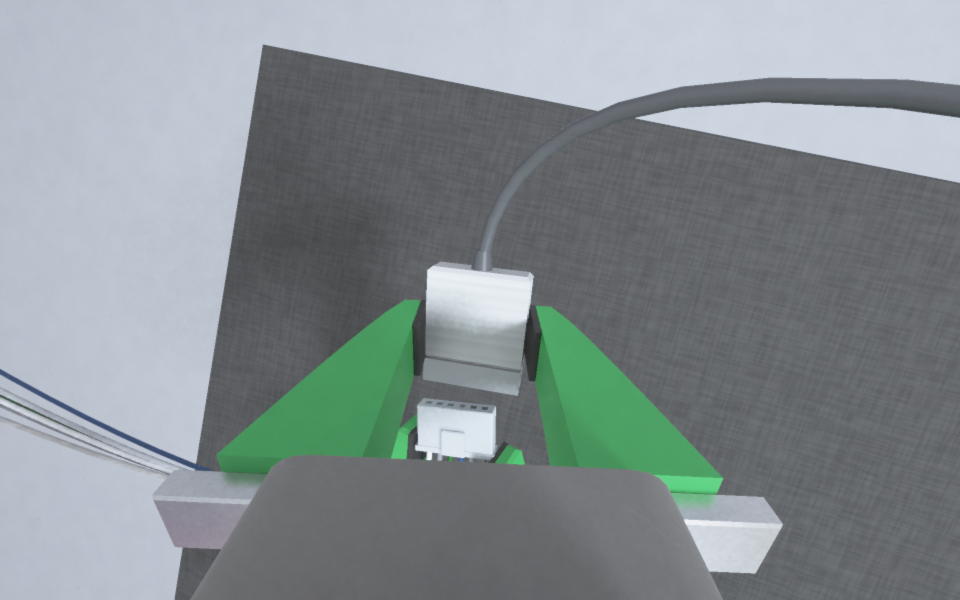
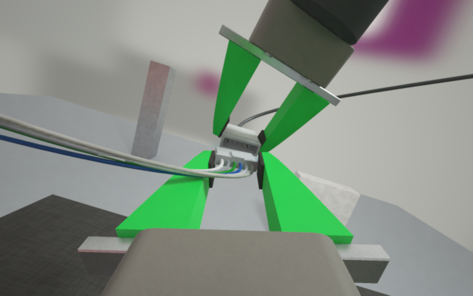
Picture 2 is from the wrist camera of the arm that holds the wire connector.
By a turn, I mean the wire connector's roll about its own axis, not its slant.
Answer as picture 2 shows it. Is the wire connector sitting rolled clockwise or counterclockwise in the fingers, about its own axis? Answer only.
clockwise

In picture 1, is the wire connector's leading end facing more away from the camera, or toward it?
toward

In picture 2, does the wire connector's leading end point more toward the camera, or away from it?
away
